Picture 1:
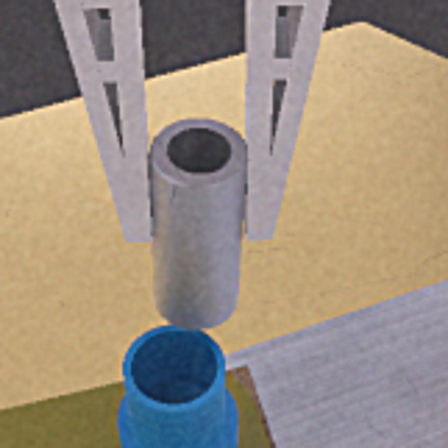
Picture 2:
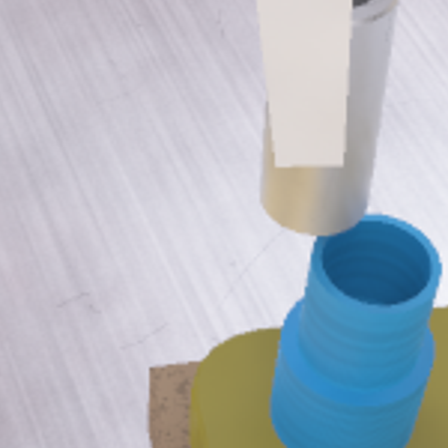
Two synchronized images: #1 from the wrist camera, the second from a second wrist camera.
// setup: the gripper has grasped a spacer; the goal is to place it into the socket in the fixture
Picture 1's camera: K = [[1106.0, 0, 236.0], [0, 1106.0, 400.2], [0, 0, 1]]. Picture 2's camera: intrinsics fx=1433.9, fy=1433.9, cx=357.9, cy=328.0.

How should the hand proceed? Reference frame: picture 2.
Swing the spacer's back end 3 degrees right, pivoting on its tip. Move the spacer 9 mm right and 2 mm closer to the camera. Then slide it straight in.
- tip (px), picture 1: (195, 296)
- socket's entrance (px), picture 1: (174, 367)
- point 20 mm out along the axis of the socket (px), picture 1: (168, 287)
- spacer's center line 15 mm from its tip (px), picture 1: (197, 228)
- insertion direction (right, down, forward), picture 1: [-0.01, 0.51, 0.86]
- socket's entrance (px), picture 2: (376, 262)
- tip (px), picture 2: (314, 195)
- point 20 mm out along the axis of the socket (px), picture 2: (405, 140)
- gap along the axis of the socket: 7 mm
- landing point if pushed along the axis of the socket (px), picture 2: (307, 234)
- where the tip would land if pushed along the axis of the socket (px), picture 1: (196, 321)
